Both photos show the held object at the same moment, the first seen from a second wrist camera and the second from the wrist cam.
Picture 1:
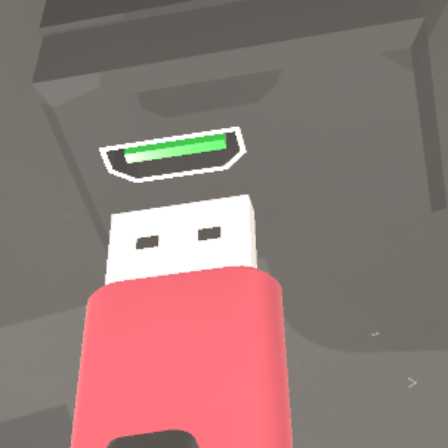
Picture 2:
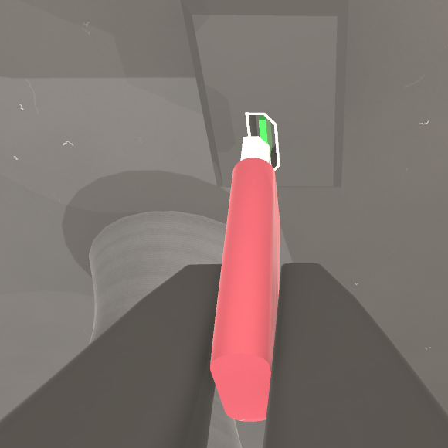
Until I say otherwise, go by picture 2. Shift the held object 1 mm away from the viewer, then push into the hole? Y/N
No. Swing the held object's rear end 3° to the left, pivoting on its tip. Then make that move, and guide it straight in.
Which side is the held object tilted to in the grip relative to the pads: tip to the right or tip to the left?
Left
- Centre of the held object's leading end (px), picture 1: [185, 216]
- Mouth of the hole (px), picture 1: [174, 156]
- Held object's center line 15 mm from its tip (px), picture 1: [181, 352]
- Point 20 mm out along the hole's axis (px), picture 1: [166, 313]
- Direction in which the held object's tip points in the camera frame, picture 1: [0.03, -0.63, 0.78]
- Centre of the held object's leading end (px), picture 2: [259, 166]
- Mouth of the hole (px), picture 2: [263, 145]
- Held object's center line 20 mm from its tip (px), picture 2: [255, 242]
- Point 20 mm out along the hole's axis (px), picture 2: [254, 211]
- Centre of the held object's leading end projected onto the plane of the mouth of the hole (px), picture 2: [263, 139]
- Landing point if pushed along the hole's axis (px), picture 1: [187, 155]
